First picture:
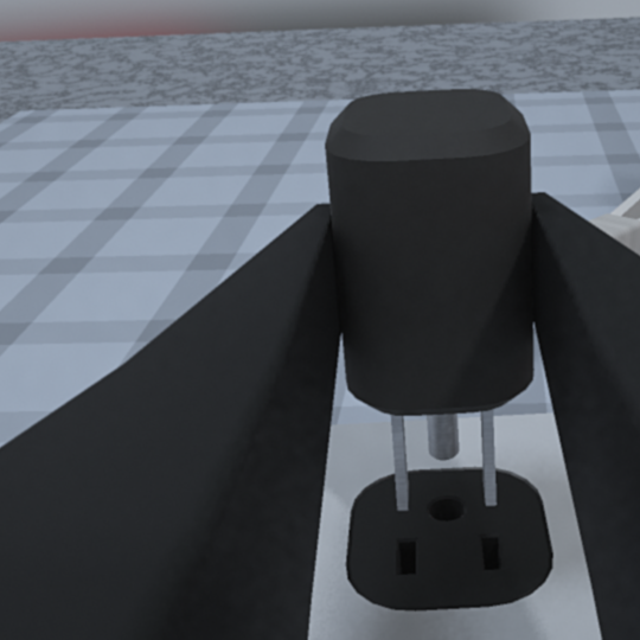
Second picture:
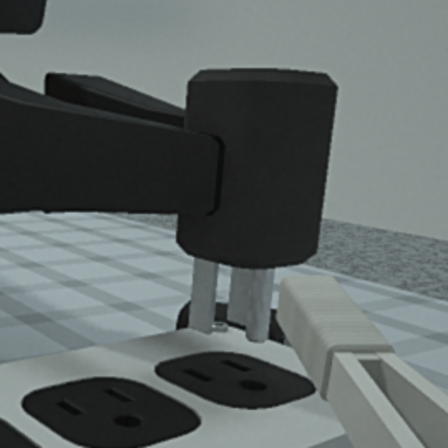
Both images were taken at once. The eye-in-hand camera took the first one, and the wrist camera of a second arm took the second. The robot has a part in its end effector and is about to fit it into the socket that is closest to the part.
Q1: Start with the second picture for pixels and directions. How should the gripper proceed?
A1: It's lined up and straight, so guide it straight in.
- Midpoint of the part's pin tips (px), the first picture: [445, 475]
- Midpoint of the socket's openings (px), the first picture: [448, 531]
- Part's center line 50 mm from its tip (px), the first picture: [428, 160]
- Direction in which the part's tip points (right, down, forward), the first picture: [0.05, 0.94, 0.35]
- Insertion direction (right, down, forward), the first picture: [0.05, 0.94, 0.35]
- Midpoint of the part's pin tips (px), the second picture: [236, 333]
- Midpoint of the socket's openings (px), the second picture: [233, 377]
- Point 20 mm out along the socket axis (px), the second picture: [241, 293]
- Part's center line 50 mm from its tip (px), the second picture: [258, 106]
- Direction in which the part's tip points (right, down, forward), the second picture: [-0.04, 0.97, 0.26]
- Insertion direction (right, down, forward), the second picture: [-0.04, 0.97, 0.26]
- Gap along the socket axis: 11 mm
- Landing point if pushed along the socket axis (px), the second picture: [232, 376]
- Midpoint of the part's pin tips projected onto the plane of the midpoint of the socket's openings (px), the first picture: [448, 533]

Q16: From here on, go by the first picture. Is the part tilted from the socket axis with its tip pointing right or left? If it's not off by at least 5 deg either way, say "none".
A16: none
